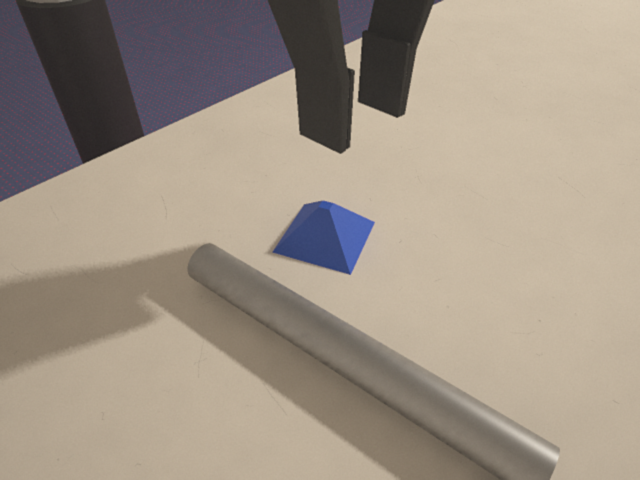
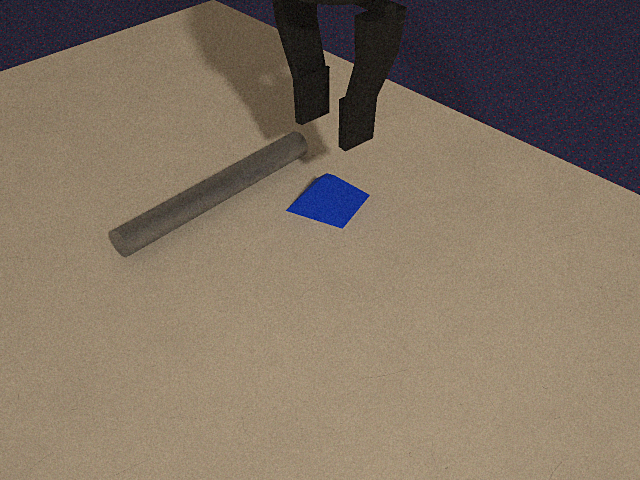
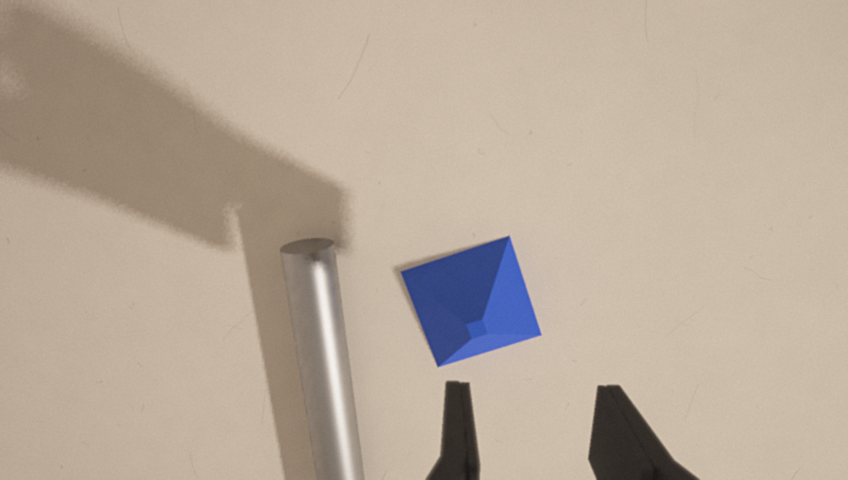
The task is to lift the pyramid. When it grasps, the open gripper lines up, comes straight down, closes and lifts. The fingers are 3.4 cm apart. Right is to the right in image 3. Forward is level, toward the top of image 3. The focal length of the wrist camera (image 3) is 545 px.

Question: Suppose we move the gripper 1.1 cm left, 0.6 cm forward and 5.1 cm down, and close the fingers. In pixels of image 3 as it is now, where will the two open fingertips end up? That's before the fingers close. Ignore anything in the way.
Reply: (426, 318) and (521, 320)

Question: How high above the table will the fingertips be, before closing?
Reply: 1.4 cm

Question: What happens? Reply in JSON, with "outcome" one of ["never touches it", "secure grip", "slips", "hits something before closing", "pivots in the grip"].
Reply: {"outcome": "slips"}
